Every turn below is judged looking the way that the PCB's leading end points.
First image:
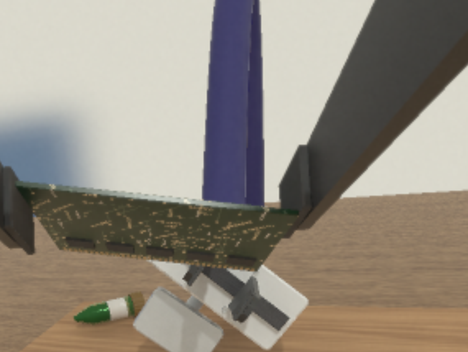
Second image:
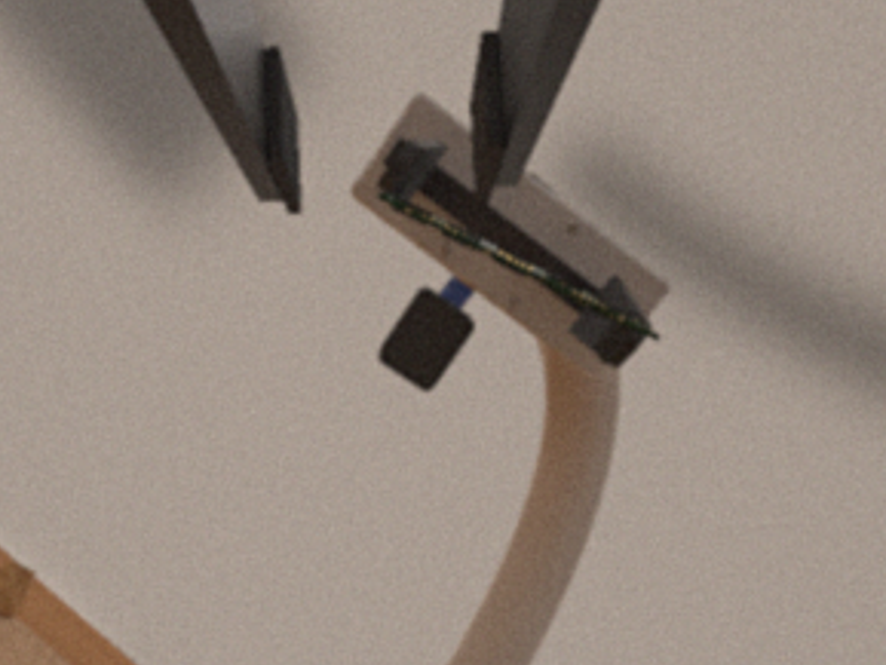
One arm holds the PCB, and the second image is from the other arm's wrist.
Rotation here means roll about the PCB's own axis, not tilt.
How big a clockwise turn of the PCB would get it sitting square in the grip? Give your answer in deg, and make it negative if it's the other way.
-10

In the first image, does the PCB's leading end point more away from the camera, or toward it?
away

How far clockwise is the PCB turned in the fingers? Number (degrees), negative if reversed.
+10
